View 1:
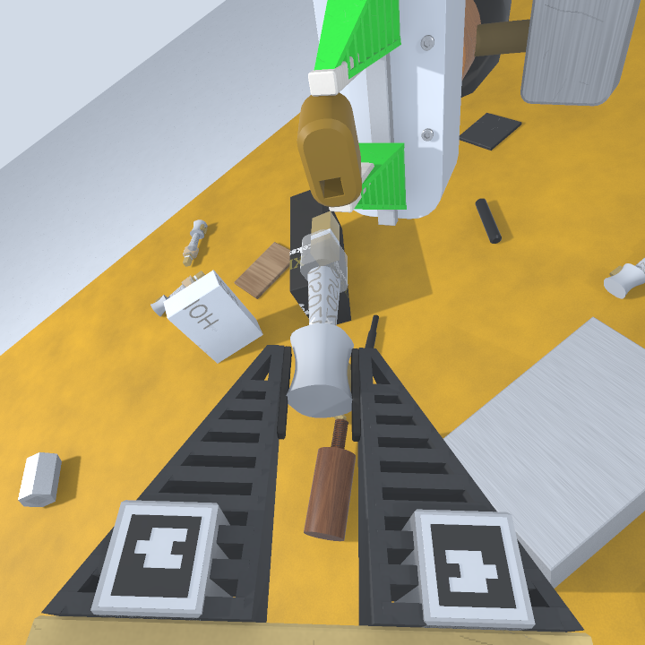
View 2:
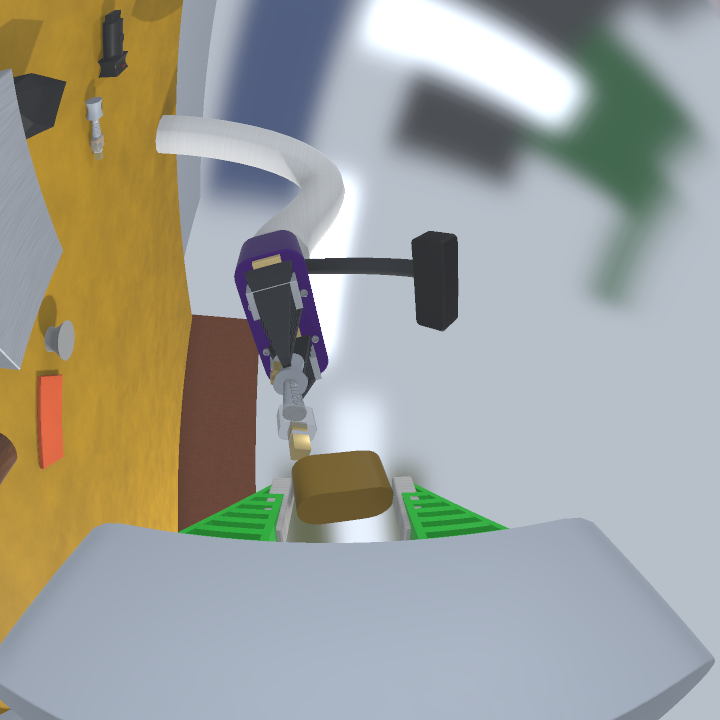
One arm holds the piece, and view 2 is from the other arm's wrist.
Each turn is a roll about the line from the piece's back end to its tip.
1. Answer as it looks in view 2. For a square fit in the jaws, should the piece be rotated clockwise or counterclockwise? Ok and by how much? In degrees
counterclockwise, 29°
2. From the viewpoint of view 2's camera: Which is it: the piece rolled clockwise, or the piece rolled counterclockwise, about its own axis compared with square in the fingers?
clockwise
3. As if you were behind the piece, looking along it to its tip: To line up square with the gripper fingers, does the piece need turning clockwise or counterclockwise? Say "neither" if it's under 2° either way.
clockwise
